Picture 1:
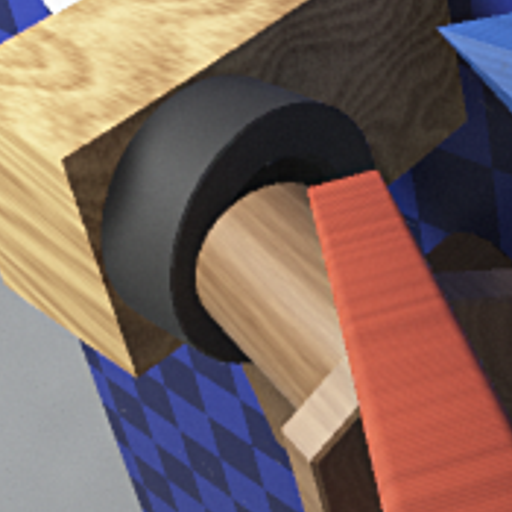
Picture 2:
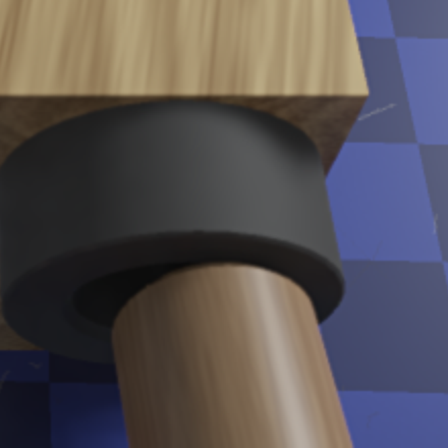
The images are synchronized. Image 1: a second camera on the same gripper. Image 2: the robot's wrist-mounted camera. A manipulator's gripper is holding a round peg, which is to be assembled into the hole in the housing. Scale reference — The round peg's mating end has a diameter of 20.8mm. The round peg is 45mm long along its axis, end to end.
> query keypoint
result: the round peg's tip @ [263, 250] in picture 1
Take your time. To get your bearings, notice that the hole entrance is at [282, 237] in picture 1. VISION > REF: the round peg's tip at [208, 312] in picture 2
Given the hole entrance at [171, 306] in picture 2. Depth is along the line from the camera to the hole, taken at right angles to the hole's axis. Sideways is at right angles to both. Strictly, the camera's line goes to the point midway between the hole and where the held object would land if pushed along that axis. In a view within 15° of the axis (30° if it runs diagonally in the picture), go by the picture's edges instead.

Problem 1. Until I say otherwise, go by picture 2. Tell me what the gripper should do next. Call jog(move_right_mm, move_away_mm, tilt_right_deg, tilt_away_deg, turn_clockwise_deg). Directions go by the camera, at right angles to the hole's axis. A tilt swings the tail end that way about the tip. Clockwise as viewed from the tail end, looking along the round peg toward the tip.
jog(-3.9, 4.7, -4, 14, 0)
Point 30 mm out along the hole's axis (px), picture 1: [456, 317]
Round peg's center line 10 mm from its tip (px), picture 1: [301, 286]
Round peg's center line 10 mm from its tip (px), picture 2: [227, 397]
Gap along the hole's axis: 2.8 mm
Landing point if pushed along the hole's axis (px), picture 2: [205, 287]
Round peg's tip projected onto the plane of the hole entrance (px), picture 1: [248, 243]
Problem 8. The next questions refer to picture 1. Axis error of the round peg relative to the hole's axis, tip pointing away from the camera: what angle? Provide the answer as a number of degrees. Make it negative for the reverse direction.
+9
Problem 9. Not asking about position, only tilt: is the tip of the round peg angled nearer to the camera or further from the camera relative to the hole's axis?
Further
